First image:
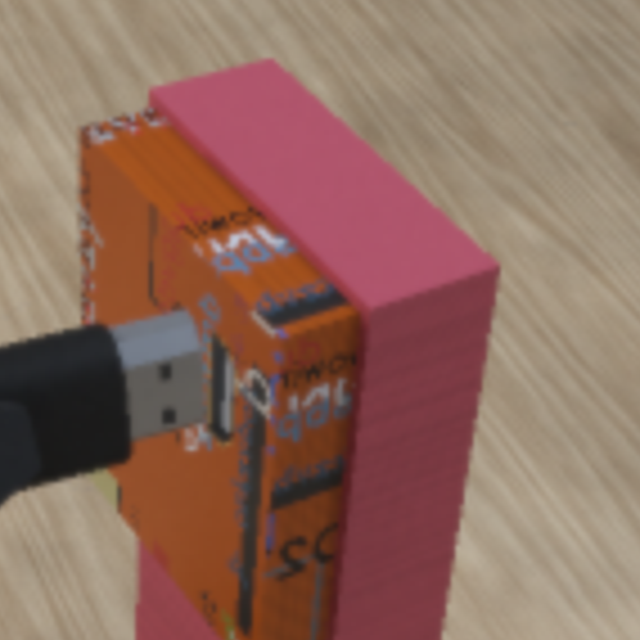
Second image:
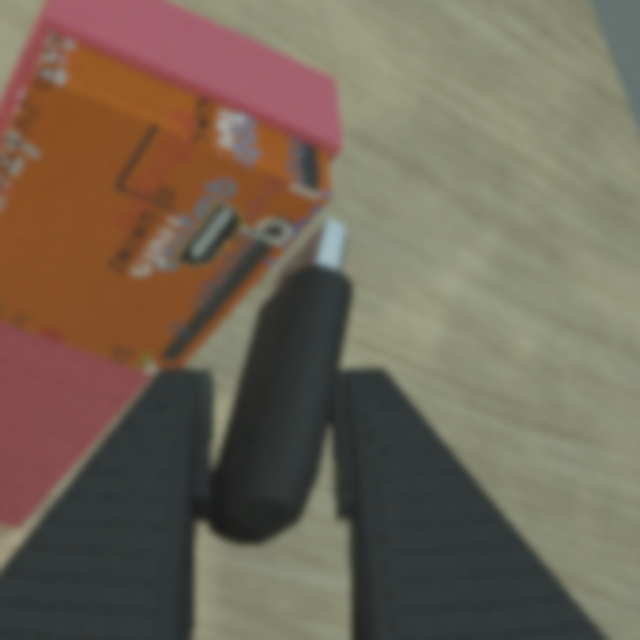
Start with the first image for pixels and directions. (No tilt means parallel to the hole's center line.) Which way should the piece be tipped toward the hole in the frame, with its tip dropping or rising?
rising
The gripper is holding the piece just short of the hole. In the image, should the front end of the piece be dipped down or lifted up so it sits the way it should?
up
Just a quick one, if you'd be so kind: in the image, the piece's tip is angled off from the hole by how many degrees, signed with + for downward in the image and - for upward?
+4°
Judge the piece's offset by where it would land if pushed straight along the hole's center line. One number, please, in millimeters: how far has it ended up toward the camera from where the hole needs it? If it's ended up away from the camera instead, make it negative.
+16.7 mm
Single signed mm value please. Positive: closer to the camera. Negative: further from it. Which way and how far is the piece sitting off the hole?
16.7
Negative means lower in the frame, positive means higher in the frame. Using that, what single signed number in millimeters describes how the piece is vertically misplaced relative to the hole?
+3.2 mm
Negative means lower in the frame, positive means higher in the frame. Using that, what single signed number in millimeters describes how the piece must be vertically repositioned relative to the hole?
-3.2 mm
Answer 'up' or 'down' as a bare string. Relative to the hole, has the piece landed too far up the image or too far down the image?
up
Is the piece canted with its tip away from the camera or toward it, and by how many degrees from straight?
Tip toward the camera, 11°
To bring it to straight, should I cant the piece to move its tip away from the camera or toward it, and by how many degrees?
Tip away from the camera, 11°
